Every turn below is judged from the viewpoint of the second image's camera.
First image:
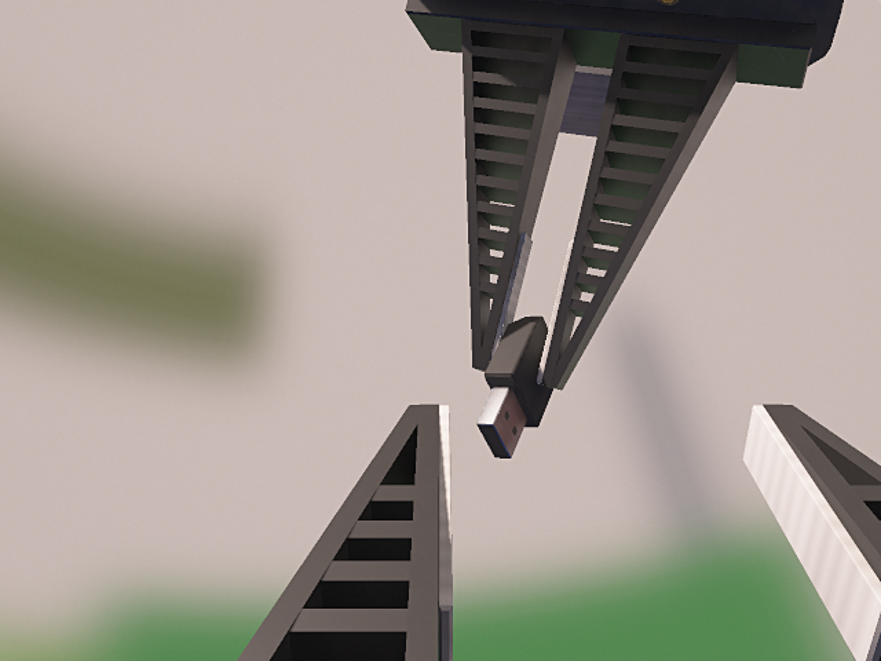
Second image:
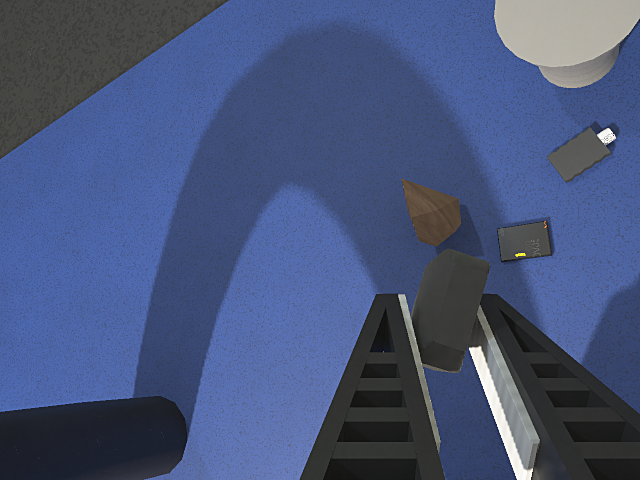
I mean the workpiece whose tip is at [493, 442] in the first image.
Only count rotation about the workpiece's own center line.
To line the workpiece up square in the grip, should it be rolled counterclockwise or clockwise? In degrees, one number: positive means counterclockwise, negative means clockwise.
19
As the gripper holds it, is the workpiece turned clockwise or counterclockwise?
Clockwise
